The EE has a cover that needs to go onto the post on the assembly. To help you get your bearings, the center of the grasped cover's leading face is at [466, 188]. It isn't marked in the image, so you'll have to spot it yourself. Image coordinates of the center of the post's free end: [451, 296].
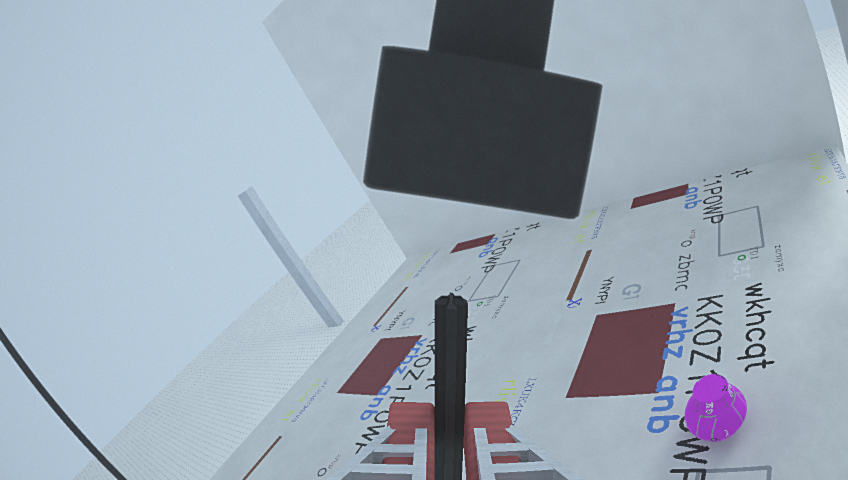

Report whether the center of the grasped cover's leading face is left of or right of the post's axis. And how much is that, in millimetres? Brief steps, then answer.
Leading end at [466, 188], post at [451, 296]
Gap along the axis ≈ 25.0 mm
Pushed straight on, it lands at [461, 418]
Its miss has a component of 11.6 px right
Scale that way ≈ 6.97 px/mm
Offset = 11.6 / 6.97 = 1.7 mm
Final answer: 1.7 mm right
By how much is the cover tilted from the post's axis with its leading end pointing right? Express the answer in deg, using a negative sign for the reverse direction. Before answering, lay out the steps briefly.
Leading end at [466, 188]
10 mm back along its center line: [483, 79]
If it were straight, that would be at [467, 77]
The difference has a component of 16.7 px right
At about 11.24 px/mm, that's 16.7 / 11.24 = 1.5 mm
Its rear end leans asin(1.5 / 10) = 9° that way, so its leading end points left
Final answer: -9
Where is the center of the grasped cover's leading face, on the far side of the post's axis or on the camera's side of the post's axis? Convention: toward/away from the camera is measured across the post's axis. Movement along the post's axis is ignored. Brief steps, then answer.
Leading end at [466, 188], post at [451, 296]
Gap along the axis ≈ 25.0 mm
Pushed straight on, it lands at [461, 418]
Its miss has a component of 116.3 px towards the camera
Scale that way ≈ 3.13 px/mm
Offset = 116.3 / 3.13 = 37.2 mm
Final answer: Camera's side
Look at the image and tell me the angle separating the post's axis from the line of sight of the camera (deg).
69
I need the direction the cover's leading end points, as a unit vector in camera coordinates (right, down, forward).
[-0.15, 0.96, 0.24]
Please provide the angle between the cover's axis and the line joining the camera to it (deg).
83
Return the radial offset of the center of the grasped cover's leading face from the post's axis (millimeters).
37.2
